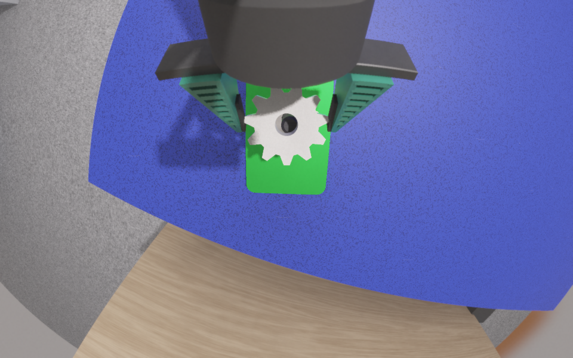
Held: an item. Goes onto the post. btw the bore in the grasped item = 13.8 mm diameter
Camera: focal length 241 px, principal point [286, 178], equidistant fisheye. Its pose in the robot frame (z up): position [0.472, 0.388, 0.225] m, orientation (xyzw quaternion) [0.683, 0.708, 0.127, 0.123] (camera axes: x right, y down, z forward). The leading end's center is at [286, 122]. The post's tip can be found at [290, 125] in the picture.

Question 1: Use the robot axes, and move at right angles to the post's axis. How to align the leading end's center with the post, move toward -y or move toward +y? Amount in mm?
2.8 mm +y
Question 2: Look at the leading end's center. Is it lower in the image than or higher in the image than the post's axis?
higher
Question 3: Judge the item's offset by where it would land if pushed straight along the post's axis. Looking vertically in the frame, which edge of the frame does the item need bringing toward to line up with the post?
The bottom edge
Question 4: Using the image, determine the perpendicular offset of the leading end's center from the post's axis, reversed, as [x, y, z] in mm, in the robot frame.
[3.1, 2.8, 0.0]
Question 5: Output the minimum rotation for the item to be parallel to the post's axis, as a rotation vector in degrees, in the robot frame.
[0, 0, 0]
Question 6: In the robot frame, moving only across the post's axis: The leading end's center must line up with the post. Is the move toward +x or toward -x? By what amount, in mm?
3.1 mm +x
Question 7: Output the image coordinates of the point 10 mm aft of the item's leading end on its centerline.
[286, 124]
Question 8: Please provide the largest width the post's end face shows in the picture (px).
13
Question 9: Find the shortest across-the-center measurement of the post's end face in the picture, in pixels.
13
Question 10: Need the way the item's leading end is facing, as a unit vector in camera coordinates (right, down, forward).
[0.00, -0.35, 0.94]
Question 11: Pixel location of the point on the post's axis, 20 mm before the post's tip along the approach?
[291, 130]
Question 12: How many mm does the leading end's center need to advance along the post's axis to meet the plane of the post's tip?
Hard to tell when looking along the axis: roughly 6 to 23 mm. A look from the side would help.
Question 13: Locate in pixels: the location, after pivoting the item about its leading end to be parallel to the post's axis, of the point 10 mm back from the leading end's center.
[286, 124]
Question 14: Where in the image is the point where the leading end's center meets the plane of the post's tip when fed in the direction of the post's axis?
[286, 121]
